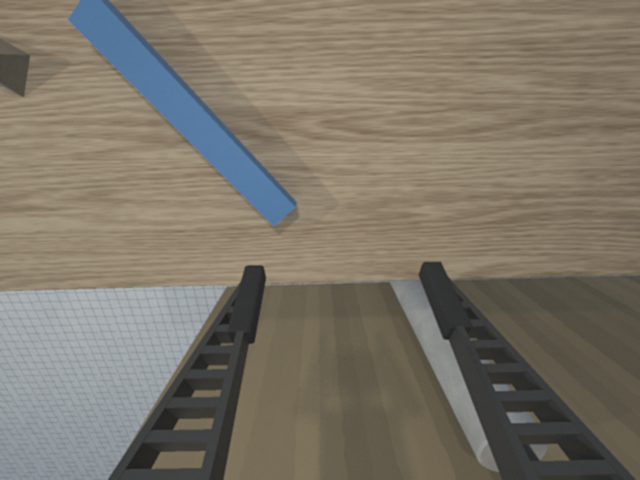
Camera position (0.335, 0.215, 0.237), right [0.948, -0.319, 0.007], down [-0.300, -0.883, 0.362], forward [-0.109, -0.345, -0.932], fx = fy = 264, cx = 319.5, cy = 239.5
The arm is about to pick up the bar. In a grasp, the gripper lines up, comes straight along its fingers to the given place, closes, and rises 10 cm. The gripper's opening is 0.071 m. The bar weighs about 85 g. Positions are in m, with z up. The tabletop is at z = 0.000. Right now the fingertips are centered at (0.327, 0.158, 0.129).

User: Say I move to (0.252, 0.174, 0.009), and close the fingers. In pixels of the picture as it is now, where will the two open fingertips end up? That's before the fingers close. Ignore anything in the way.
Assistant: (205, 216) and (284, 214)

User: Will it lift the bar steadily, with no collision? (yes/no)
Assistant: no
